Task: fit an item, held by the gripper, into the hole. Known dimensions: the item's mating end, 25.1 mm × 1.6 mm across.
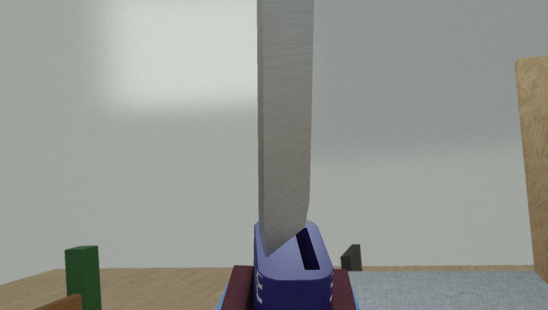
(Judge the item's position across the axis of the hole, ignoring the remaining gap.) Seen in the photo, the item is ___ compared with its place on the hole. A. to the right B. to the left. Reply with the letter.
B
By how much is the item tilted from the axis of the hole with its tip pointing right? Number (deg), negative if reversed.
1.3
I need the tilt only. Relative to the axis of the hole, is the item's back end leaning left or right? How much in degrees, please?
Left, 1.3°
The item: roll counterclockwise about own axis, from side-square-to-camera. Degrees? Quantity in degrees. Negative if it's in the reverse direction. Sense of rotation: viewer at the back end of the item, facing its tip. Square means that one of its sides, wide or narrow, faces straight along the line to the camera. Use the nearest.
-29.2
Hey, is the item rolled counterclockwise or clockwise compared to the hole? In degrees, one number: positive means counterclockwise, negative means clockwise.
-34.9
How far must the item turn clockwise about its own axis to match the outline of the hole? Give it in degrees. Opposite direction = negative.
-34.9
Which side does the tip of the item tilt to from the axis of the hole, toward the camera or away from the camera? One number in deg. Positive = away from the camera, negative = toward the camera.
0.2
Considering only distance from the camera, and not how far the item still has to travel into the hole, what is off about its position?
It is too close to the camera
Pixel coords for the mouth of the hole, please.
(305, 246)
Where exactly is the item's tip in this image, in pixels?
(286, 241)
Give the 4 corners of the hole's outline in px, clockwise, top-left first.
(293, 227), (306, 227), (320, 269), (304, 270)
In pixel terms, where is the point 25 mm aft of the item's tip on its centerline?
(286, 153)
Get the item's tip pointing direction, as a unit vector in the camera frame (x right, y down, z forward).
[0.00, 0.96, 0.26]
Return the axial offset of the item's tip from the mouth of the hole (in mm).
8.6 mm
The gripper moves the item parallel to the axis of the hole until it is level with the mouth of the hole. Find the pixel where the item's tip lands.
(285, 269)
